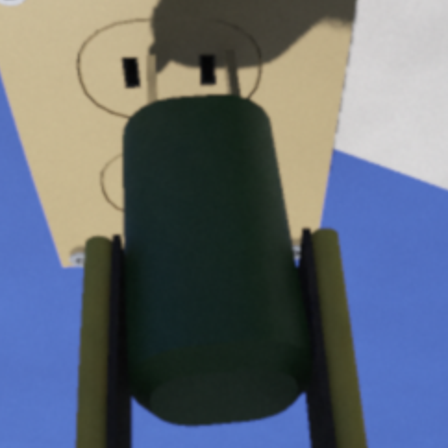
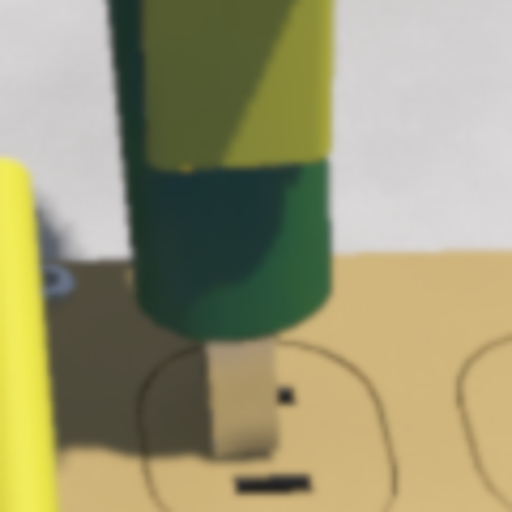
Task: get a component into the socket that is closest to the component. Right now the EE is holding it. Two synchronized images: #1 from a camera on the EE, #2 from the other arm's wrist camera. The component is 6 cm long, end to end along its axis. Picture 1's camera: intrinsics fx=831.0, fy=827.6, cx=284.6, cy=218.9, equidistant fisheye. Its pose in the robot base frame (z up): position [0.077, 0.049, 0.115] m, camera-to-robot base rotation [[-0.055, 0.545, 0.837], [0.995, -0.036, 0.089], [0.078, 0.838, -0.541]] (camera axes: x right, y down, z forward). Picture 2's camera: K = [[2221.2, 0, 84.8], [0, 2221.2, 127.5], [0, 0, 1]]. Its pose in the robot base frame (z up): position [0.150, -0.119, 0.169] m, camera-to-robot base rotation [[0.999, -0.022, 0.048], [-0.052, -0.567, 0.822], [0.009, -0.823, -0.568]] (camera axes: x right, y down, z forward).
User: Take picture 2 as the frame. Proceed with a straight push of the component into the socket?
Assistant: No. Swing the component's tail end 6 deg to the right and 2 deg nearer to the camera, pivoting on its leading end. Move the component 2.6 mm to the right and 3.2 mm nearer to the camera. Then slide it straight in.
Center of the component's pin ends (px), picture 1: [190, 65]
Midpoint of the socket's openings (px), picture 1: [169, 71]
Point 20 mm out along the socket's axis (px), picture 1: [168, 167]
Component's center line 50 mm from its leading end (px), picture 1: [216, 329]
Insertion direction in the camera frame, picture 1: [-0.08, -0.84, 0.54]
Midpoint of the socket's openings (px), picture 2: [265, 439]
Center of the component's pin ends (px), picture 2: [240, 409]
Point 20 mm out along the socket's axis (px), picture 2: [276, 280]
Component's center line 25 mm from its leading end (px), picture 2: [226, 201]
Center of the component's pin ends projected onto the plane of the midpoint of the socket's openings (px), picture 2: [239, 415]
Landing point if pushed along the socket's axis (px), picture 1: [190, 62]
